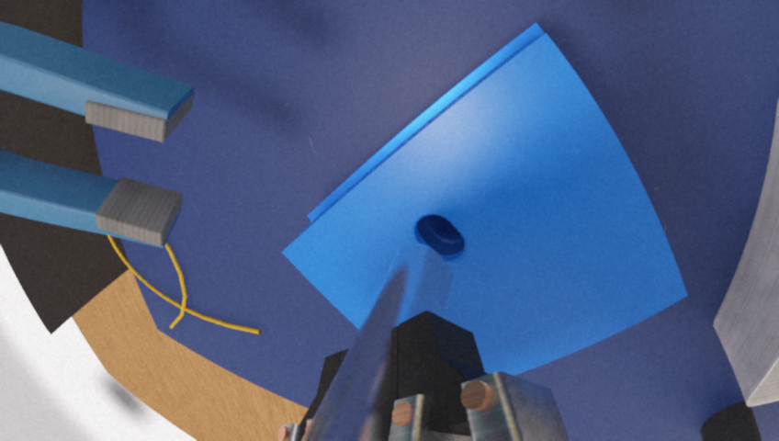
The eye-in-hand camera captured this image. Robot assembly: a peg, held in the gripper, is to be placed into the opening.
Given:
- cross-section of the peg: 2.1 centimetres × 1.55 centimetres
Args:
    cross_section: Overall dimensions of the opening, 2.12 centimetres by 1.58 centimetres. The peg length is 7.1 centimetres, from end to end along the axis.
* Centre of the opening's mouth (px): (438, 240)
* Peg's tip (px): (424, 269)
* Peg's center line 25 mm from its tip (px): (405, 322)
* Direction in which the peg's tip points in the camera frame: [0.28, -0.46, 0.84]
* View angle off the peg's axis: 37.2°
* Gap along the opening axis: 19.4 mm
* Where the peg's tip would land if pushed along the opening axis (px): (435, 239)
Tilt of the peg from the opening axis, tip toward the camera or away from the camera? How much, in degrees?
Away, 1.1°
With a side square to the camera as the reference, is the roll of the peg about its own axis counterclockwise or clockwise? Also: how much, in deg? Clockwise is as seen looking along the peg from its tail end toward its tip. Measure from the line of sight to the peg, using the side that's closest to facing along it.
Clockwise, 32.9°
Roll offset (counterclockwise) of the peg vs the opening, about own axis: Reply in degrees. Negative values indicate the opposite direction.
1.1
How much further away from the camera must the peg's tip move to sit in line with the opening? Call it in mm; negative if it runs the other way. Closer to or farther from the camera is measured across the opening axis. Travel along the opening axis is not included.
0.1
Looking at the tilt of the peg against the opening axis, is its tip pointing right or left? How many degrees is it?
Left, 0.8°
